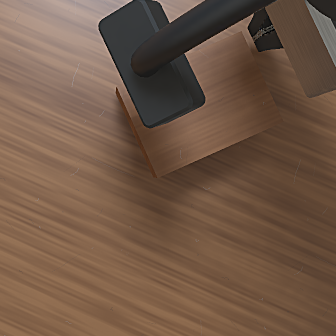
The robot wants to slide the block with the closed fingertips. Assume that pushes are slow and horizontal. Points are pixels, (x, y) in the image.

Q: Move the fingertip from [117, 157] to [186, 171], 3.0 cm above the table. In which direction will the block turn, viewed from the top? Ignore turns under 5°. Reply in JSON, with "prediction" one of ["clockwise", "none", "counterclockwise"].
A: {"prediction": "counterclockwise"}
